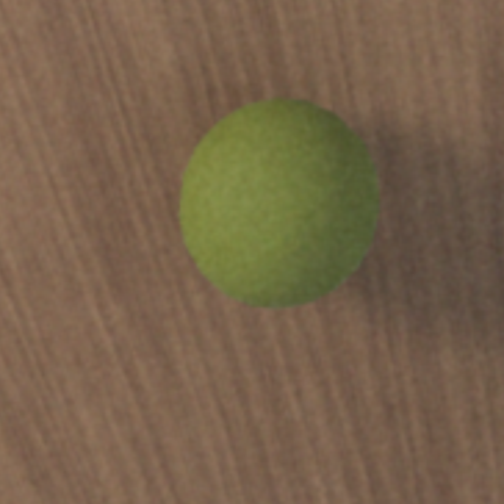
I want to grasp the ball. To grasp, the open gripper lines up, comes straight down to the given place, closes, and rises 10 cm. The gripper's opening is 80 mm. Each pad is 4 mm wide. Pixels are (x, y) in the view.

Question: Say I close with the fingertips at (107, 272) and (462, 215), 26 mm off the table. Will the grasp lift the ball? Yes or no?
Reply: Yes
